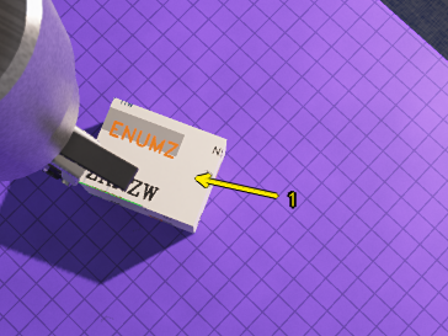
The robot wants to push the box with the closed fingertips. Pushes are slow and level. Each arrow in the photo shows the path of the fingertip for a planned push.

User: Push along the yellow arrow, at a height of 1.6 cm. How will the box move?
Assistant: It slides along with almost no turn.

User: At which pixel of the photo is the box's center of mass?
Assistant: (155, 167)

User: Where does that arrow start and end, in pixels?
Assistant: From (275, 195) to (197, 178)
